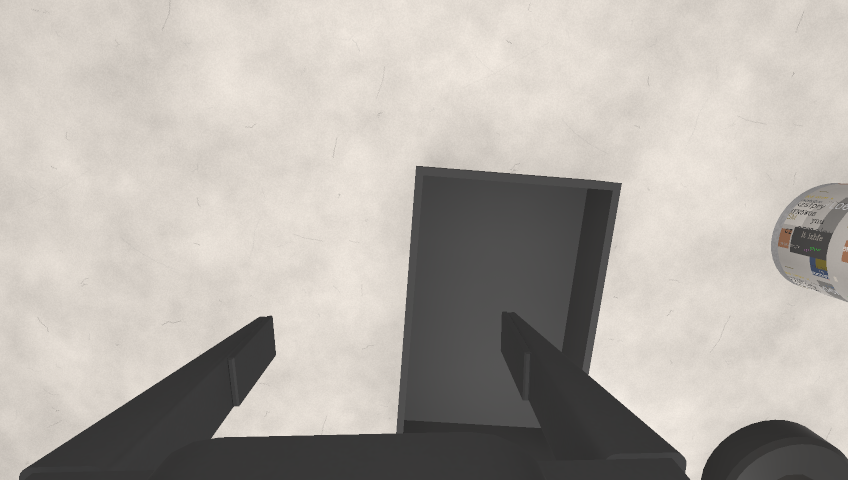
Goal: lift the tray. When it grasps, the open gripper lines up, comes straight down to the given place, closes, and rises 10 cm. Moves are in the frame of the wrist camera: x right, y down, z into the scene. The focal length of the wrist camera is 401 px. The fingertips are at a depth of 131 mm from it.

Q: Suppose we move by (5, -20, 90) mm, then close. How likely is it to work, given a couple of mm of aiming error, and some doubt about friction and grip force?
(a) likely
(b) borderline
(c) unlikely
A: a

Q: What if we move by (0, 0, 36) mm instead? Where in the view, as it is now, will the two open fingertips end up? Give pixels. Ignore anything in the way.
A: (307, 314) and (484, 311)

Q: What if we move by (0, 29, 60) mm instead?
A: (321, 365) and (476, 362)
